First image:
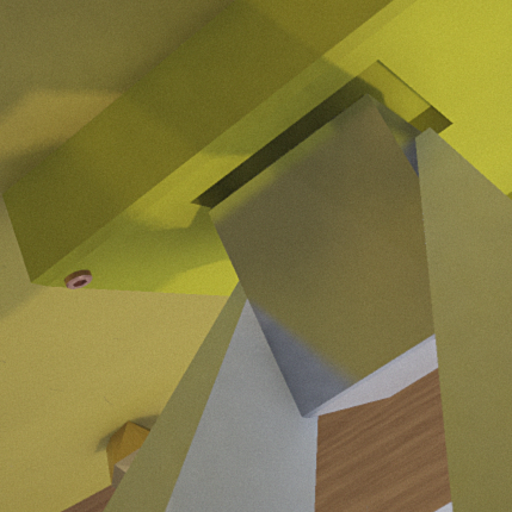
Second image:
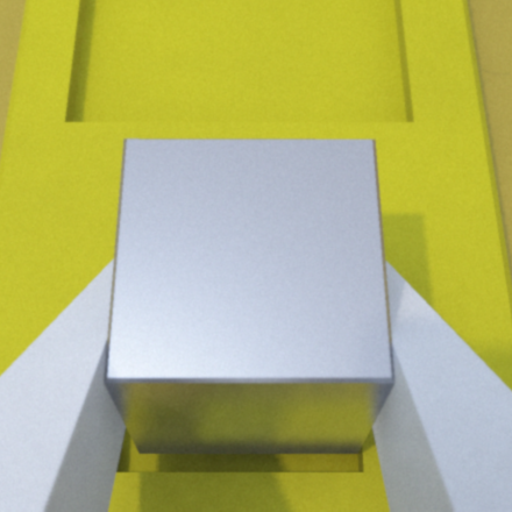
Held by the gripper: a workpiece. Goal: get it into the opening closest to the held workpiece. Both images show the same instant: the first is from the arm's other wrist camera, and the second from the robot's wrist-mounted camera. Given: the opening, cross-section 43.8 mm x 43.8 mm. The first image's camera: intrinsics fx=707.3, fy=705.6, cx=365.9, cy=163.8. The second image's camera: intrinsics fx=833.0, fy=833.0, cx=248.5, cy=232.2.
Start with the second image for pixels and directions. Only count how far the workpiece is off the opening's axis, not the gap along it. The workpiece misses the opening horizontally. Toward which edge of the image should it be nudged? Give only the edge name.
left
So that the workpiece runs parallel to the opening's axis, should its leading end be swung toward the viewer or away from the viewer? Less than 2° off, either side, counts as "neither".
neither
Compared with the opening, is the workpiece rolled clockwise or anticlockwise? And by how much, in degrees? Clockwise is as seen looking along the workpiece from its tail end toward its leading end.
0°
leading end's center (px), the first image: (330, 171)
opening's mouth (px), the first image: (334, 159)
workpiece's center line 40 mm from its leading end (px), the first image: (427, 348)
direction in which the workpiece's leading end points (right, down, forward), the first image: [-0.46, -0.80, 0.38]
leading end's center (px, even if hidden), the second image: (248, 351)
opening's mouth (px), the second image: (237, 351)
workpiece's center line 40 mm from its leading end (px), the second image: (249, 255)
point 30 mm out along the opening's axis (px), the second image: (235, 286)
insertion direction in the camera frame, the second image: [0.00, 0.46, 0.89]
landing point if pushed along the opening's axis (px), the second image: (248, 354)
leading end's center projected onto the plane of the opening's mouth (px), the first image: (326, 163)
